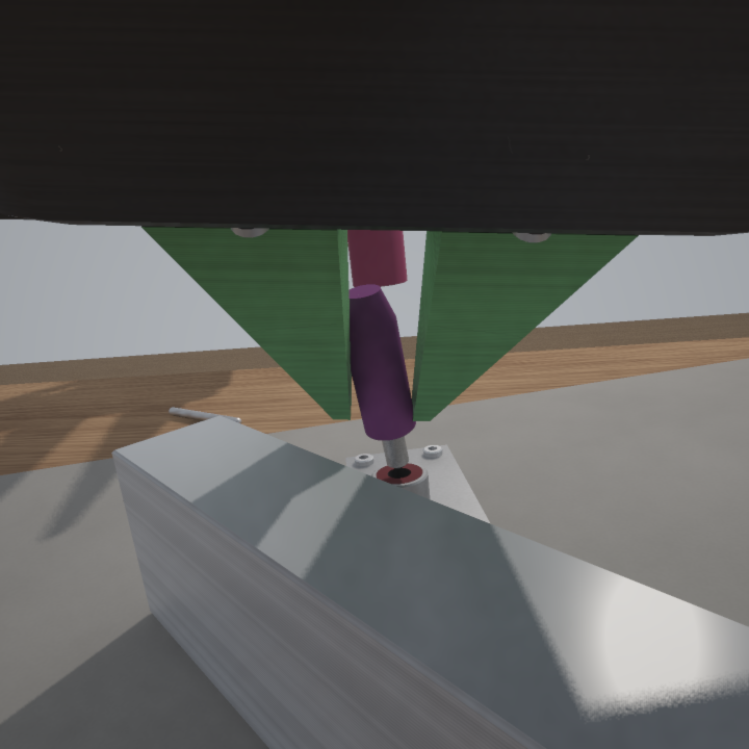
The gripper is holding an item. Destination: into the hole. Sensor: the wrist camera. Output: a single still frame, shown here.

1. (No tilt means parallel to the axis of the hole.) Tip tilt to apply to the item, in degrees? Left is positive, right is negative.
+5°

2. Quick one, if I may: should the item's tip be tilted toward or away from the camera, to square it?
Toward
